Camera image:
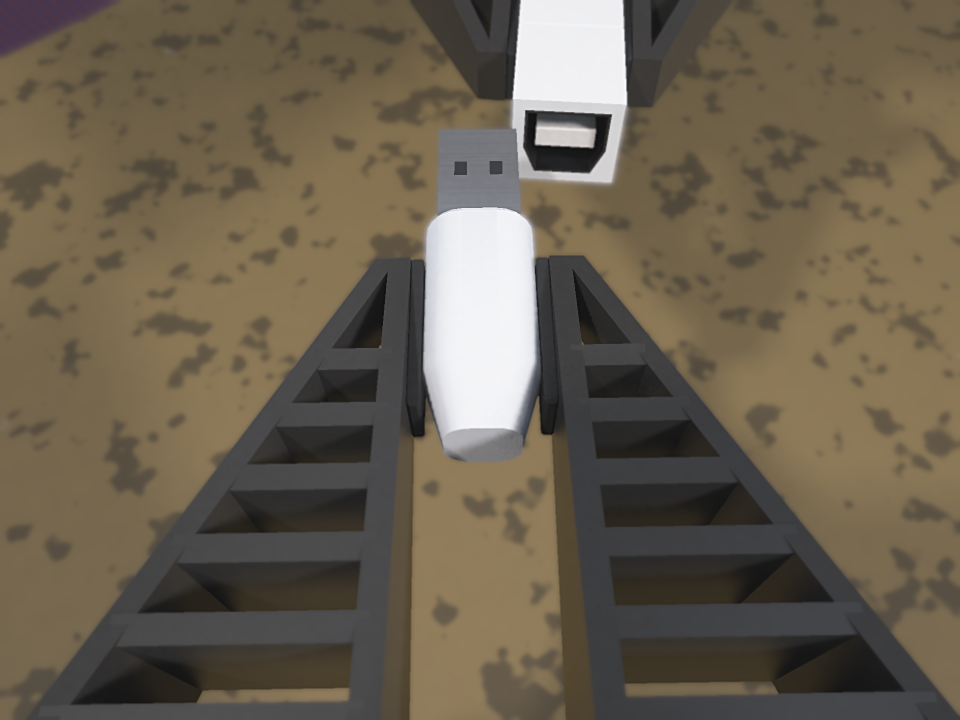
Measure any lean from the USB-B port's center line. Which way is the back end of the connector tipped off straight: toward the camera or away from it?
The back end is tipped away from the camera.
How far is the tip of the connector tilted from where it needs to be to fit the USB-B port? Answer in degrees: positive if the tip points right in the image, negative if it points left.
-5.1°
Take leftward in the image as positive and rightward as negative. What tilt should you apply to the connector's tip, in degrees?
-5.1°
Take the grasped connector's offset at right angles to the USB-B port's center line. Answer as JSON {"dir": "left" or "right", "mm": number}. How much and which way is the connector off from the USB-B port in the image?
{"dir": "left", "mm": 9.3}
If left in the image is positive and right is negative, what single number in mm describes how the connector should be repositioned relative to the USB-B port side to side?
-9.3 mm
